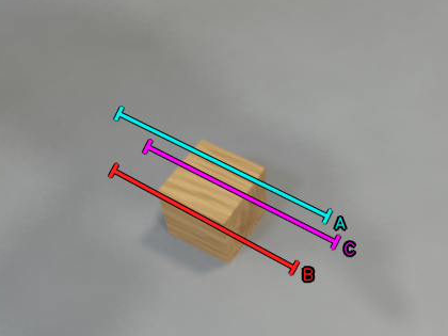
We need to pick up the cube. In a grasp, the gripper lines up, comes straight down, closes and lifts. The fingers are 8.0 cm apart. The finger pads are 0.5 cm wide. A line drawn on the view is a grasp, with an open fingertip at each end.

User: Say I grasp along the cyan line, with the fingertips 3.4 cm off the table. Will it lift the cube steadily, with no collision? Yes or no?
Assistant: No
